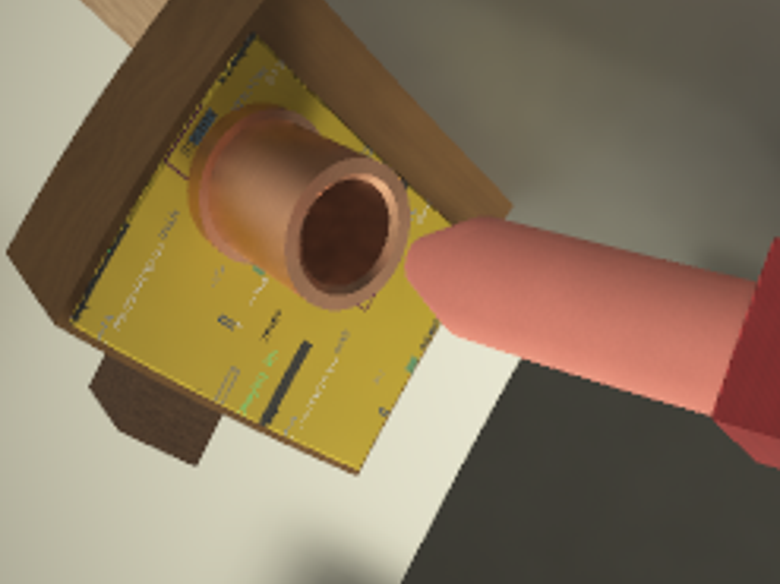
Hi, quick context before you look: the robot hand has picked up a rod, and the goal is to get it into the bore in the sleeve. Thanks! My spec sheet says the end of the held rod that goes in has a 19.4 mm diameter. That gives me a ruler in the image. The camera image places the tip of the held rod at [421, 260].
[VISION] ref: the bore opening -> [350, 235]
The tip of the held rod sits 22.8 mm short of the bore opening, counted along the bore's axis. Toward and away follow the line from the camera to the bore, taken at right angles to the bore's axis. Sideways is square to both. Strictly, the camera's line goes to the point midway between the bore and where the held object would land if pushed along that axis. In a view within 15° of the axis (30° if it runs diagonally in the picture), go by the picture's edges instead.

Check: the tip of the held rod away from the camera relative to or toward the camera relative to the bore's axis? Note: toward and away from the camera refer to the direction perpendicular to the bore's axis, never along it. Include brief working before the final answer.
Leading end at [421, 260], bore at [350, 235]
Gap along the axis ≈ 22.8 mm
Pushed straight in, it lands at [346, 220]
Its miss has a component of 9.5 px toward the camera
Scale that way ≈ 4.22 px/mm
Offset = 9.5 / 4.22 = 2.3 mm
Answer: toward
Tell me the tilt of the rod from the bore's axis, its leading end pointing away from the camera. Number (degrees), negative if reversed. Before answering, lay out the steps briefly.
If it were straight, the rod would be seen about 43° from end-on
It's seen about 51° from end-on
Its tail end leans 51 - 43 = 8° away from the camera, so its leading end points toward the camera
Answer: -8
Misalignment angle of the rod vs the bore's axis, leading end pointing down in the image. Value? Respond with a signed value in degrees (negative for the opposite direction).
8
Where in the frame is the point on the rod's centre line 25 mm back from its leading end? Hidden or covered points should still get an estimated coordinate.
[544, 296]
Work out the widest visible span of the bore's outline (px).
112
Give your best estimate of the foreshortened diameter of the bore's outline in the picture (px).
83
